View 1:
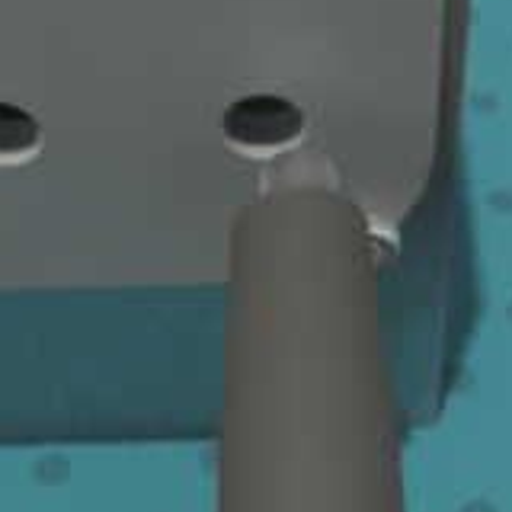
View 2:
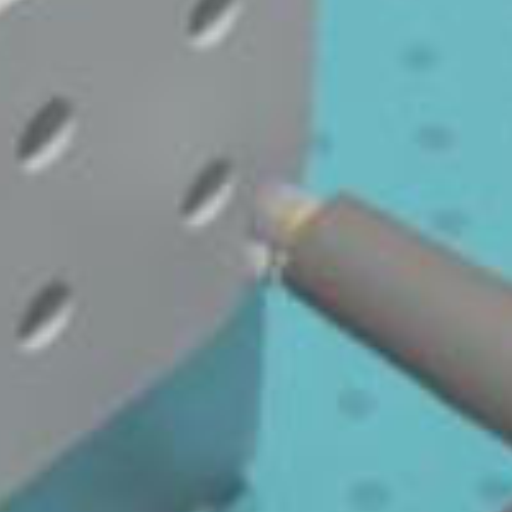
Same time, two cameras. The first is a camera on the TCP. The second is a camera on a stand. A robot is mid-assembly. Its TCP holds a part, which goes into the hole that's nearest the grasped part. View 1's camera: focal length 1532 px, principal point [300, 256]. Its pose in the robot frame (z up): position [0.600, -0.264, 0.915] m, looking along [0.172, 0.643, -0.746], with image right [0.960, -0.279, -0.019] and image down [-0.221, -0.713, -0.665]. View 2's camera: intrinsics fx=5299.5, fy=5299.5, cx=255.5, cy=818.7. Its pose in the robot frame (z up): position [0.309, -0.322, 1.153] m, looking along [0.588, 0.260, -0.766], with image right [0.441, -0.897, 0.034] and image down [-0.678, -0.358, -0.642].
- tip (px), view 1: [298, 173]
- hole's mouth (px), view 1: [263, 127]
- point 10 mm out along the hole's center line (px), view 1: [263, 218]
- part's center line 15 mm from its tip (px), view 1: [304, 321]
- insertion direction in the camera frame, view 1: [-0.02, -0.75, 0.67]
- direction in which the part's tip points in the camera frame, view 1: [-0.03, -0.75, 0.66]
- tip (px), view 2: [264, 208]
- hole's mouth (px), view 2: [209, 192]
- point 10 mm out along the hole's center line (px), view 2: [294, 246]
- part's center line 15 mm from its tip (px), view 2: [394, 290]
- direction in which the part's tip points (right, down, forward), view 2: [-0.76, -0.52, 0.40]
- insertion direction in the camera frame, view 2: [-0.75, -0.52, 0.41]
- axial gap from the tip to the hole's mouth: 4 mm
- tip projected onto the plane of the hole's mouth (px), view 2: [229, 185]
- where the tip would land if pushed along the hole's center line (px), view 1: [297, 136]
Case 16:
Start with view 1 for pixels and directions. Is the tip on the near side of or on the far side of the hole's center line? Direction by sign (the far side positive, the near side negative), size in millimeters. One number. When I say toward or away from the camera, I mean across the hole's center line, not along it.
1
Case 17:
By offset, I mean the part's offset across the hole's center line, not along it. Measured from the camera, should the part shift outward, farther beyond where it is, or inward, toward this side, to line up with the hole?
Inward
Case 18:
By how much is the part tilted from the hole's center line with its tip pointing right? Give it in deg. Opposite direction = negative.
-1
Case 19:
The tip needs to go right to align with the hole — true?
no
